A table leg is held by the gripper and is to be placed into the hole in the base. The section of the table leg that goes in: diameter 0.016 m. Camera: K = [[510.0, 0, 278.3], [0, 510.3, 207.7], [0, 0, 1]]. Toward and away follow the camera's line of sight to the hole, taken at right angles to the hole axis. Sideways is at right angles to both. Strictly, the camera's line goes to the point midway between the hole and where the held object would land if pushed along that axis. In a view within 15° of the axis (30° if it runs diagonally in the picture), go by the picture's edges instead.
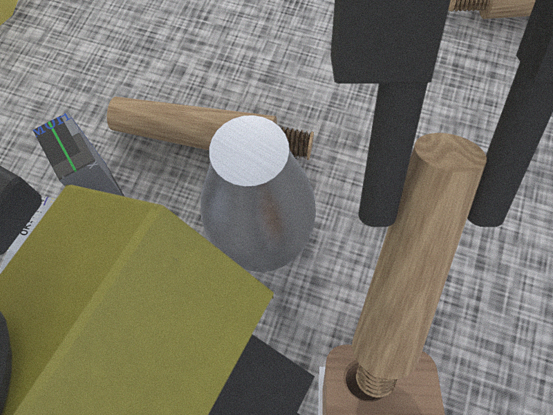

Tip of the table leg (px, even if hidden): (375, 380)
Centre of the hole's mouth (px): (366, 379)
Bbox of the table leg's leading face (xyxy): [357, 364, 393, 397]
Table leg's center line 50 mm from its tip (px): (401, 299)
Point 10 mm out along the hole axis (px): (369, 367)
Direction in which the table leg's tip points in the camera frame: [-0.06, 0.76, 0.64]
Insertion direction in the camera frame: [0.00, 0.71, 0.70]
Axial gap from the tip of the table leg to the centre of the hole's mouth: 5.1 mm
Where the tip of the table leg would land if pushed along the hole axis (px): (373, 386)
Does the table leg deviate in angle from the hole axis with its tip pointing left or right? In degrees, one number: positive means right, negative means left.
-1
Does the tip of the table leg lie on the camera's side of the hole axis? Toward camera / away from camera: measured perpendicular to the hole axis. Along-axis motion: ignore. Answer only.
Yes
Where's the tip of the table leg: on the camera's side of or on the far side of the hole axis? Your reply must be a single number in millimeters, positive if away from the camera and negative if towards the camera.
-1.8
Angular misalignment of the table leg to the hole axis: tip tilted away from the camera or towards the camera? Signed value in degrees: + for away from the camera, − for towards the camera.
-5
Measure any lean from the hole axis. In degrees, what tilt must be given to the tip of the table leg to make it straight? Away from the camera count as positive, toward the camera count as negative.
+5°
